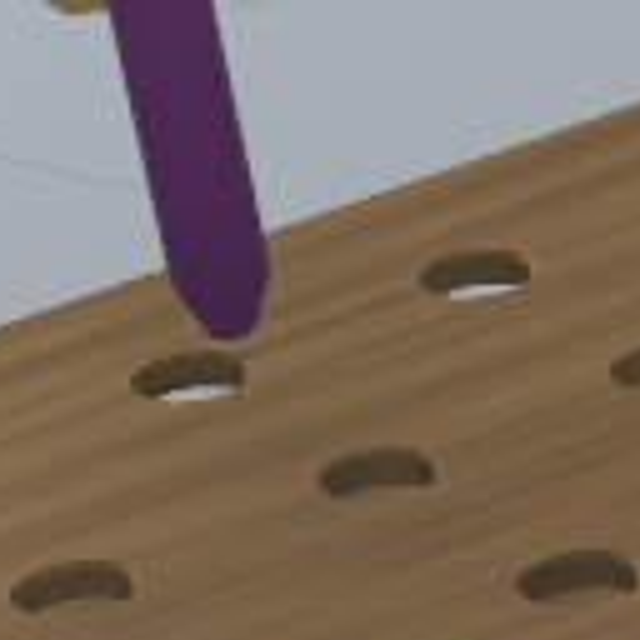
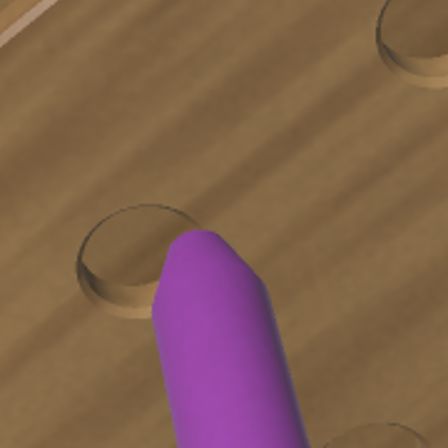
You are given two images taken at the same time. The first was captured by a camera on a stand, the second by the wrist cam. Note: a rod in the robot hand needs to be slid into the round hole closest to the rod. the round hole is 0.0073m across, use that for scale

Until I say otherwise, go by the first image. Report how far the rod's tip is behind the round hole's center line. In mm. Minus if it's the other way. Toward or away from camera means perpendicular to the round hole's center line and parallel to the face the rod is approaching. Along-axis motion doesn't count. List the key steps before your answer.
The first image: tip at x=232, y=326, round hole at x=192, y=376
The second image: tip at x=197, y=251, round hole at x=143, y=262
Let g be the gap along the axis, d the offset away from the first image's camera, and s the offset to the right in the first image
s ≈ 3.1 mm
In the first image it looks 2.8 mm out along the axis: 0.92 g + 0.39 d = 2.8
In the second image it looks 0.2 mm out along the axis: 0.64 g - 0.77 d + 0.02 s = 0.2
Solving: g = 2.3 mm, d = 1.7 mm
Answer: 1.7

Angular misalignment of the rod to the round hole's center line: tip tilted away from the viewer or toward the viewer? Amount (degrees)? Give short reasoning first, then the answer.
If it were straight, the rod would be seen about 67° from end-on
It's seen about 60° from end-on
Its rear end leans 67 - 60 = 7° toward the viewer, so its tip points away from the viewer
Answer: 7° away

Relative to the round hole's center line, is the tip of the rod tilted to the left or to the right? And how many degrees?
3° right
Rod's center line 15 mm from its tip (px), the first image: x=188, y=129
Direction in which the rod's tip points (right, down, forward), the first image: [0.07, 0.76, 0.65]
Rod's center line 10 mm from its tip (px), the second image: x=231, y=395
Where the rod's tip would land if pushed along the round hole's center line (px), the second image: x=189, y=225
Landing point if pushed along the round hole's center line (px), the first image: x=237, y=359
